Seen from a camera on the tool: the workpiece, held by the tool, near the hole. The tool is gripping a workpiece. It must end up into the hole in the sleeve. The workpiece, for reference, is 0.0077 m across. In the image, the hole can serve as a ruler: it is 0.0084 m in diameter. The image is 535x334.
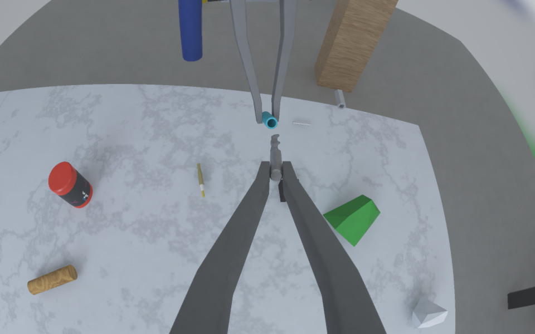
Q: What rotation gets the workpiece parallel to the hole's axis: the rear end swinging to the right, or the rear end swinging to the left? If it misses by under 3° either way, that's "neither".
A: Right
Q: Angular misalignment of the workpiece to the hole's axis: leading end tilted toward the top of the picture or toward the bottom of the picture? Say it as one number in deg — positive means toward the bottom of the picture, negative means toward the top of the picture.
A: 0
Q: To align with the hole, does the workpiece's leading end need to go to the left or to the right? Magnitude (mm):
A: 2 mm right
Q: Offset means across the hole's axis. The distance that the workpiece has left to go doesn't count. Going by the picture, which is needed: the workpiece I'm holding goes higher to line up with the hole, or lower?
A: higher
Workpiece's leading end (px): [275, 136]
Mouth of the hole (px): [271, 123]
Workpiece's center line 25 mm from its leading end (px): [275, 146]
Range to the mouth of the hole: 22.4 cm
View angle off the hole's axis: 19°
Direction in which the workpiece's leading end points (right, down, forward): [0.03, -0.42, 0.91]
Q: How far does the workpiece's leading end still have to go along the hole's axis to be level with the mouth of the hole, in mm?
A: Hard to tell from this far: probably 4 to 27 mm. A closer look would help.
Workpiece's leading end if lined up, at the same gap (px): [277, 129]
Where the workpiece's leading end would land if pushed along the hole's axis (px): [269, 129]
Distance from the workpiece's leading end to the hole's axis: 6 mm
